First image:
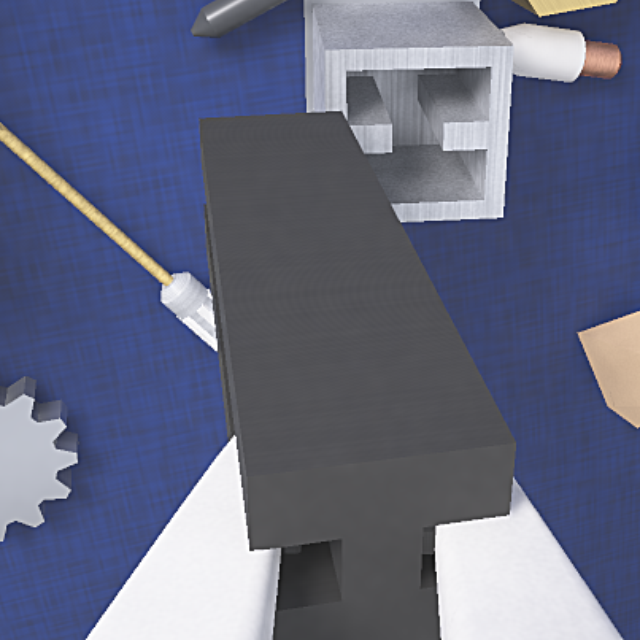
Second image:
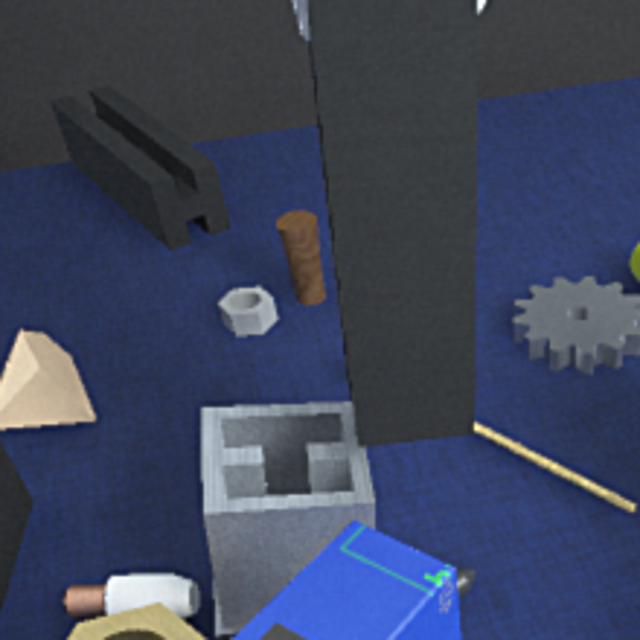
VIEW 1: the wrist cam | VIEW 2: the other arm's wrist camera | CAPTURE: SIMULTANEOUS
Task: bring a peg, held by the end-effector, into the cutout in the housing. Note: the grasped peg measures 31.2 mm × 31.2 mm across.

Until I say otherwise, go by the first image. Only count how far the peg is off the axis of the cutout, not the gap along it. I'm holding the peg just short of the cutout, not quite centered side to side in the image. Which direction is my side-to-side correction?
Rightward.

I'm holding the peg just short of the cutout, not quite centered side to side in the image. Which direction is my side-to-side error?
Leftward.

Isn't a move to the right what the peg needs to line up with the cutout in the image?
Yes

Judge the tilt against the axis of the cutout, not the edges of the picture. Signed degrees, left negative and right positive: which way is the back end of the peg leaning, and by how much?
+5°

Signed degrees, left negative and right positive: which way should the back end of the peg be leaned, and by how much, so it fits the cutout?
-5°

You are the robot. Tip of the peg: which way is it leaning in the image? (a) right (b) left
b

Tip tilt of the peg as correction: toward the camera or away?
As correction, the tip should be tilted 2° away from the camera.
